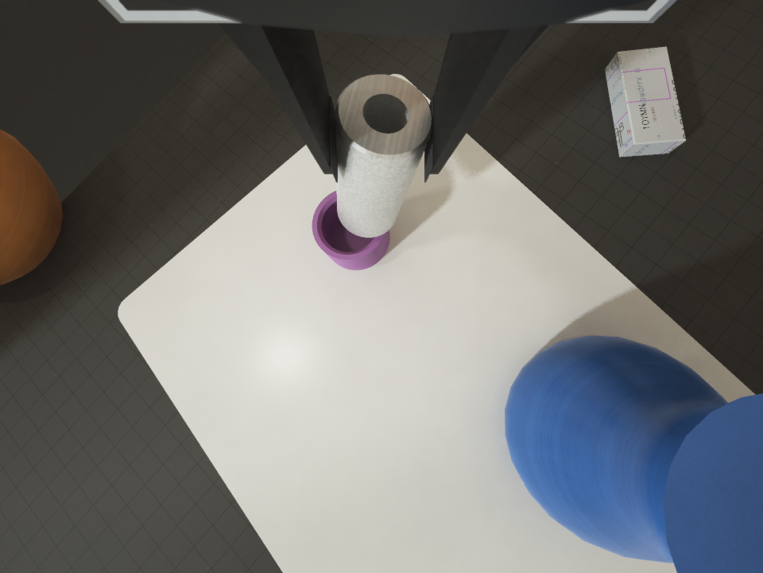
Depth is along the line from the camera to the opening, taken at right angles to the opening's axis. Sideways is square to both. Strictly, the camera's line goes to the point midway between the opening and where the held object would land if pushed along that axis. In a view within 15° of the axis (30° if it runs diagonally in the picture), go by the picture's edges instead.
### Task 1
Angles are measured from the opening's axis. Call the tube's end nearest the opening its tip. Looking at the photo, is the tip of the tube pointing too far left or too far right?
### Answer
It's pointing too far left.

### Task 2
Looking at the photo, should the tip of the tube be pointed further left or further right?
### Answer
It should be pointed further right.

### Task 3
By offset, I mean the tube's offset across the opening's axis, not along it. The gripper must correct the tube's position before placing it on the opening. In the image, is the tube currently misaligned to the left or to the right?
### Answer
To the right
